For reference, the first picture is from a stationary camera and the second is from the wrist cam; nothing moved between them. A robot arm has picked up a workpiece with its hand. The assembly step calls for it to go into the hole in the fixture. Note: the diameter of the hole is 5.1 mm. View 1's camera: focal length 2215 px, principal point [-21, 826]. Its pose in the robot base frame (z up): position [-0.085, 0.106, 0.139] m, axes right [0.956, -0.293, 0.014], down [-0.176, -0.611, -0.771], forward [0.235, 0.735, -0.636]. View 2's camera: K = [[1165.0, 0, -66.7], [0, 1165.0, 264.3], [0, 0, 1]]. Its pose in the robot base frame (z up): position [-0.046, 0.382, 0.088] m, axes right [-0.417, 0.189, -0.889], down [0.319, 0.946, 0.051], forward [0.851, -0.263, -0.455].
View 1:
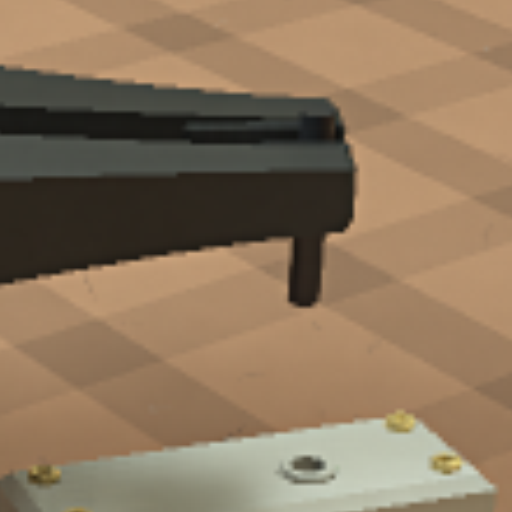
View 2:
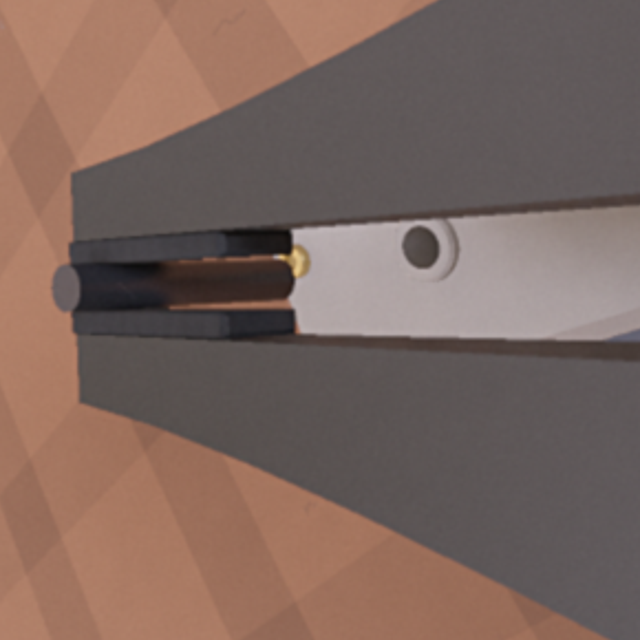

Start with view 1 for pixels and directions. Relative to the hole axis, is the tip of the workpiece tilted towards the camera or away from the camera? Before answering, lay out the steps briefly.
If it were straight, the workpiece would be seen about 69° from end-on
It's seen about 62° from end-on
Its rear end leans 69 - 62 = 7° towards the camera, so its tip points away from the camera
So: Away

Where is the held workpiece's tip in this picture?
[303, 299]

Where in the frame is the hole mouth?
[307, 464]

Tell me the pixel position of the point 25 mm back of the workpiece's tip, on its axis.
[317, 122]

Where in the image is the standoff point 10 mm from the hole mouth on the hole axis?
[312, 398]

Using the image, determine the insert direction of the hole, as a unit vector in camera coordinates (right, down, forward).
[0.01, 0.83, 0.56]

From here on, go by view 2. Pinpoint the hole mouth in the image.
[420, 247]

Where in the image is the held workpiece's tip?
[279, 279]

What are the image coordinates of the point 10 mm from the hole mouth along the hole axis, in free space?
[359, 259]

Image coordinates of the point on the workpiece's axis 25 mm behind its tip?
[79, 287]

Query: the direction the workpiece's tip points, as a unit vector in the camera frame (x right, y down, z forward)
[0.87, -0.02, 0.49]

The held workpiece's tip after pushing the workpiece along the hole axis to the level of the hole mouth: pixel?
[438, 247]

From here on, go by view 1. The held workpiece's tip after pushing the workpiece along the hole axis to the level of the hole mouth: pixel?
[291, 464]

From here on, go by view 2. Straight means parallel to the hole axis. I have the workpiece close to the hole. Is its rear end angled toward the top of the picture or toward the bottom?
Top

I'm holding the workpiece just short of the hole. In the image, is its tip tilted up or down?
Down
